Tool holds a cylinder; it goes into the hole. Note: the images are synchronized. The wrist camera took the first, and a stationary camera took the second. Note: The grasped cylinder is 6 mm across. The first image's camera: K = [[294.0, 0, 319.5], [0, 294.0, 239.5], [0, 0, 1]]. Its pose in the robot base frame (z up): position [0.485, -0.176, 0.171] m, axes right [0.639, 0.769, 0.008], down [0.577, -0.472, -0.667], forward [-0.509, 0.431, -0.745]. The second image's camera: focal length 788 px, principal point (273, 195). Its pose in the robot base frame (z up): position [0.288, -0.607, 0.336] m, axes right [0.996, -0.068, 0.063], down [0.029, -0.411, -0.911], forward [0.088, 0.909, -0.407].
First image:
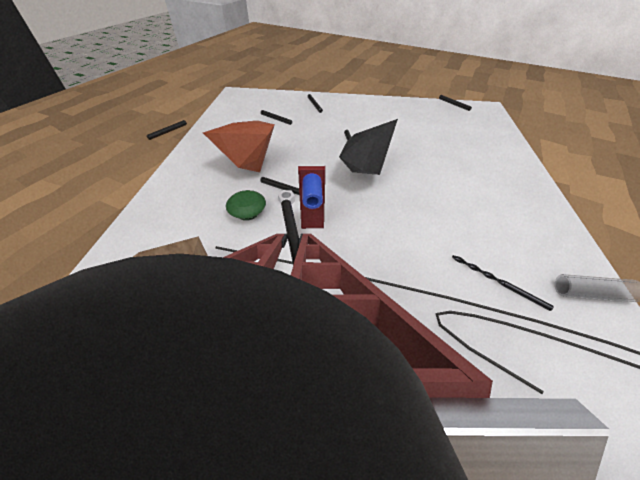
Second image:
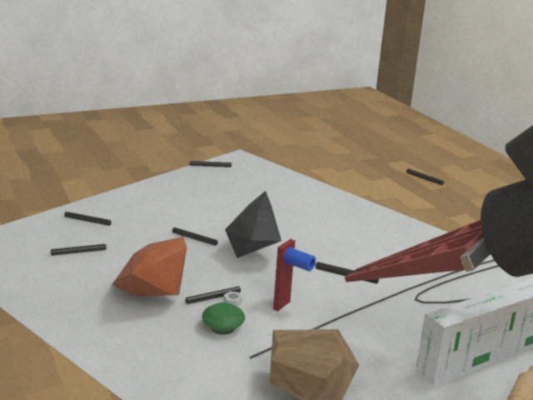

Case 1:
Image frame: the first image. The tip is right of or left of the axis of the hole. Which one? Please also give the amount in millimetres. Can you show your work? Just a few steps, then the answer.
Tip at (285, 202), hole at (312, 201)
Gap along the axis ≈ 12.0 mm
Pushed straight in, it lands at (286, 189)
Its miss has a component of 26.1 px left
Scale that way ≈ 1.6 px/mm
Offset = 26.1 / 1.6 = 16.3 mm
So: Left, 16.3 mm
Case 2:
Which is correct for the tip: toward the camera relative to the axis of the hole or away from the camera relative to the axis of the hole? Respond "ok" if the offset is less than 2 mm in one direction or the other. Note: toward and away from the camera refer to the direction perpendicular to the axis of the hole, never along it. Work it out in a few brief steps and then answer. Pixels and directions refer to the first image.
The first image: tip at (285, 202), hole at (312, 201)
The second image: tip at (316, 265), hole at (312, 263)
Let g be the gap along the axis, d the offset away from the first image's camera, and s the offset to the right in the first image
s ≈ -16.3 mm
In the first image it looks 0.1 mm out along the axis: 0.65 g + 0.76 d + 0.05 s = 0.1
In the second image it looks -0.1 mm across the axis (down is positive): 0.88 d - 0.48 s = -0.1
Solving: g = 11.9 mm, d = -9.0 mm
So: Toward
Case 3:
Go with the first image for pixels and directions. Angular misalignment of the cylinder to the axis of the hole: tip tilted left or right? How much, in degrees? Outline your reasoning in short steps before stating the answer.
Tip at (285, 202)
30 mm back along its center line: (293, 239)
If it were straight, that would be at (283, 240)
The difference has a component of 10.2 px right
At about 1.94 px/mm, that's 10.2 / 1.94 = 5.3 mm
Its rear end leans asin(5.3 / 30) = 10° that way, so its tip points left
So: Left, 10°
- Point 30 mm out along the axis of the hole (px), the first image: (313, 236)
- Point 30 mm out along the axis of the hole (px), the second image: (346, 276)
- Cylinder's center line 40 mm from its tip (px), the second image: (368, 278)
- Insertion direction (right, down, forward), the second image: [-0.83, -0.27, 0.48]
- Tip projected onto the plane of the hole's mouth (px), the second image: (302, 260)
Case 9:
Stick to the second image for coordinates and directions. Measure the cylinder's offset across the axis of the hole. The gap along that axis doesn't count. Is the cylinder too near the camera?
Yes
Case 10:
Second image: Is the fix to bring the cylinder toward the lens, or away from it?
Away from the lens, 18.7 mm.
